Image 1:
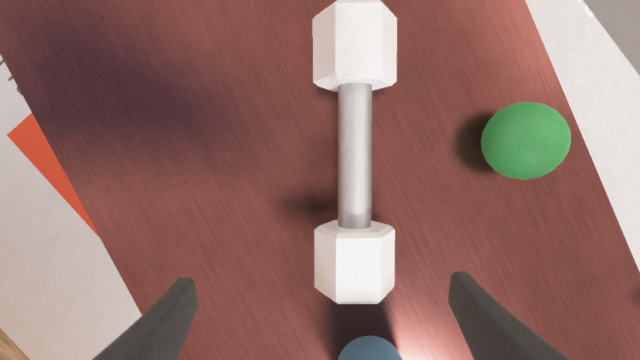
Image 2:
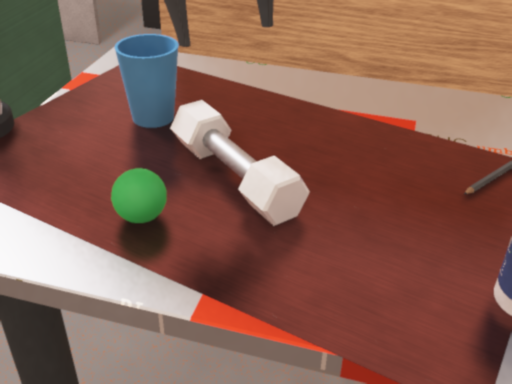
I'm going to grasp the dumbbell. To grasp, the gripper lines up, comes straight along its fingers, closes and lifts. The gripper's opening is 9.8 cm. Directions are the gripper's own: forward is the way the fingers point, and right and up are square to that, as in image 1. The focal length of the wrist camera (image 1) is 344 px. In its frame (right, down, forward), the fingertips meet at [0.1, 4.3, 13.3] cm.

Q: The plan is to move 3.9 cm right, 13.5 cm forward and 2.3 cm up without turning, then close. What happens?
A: It's held firmly, and lifts cleanly.
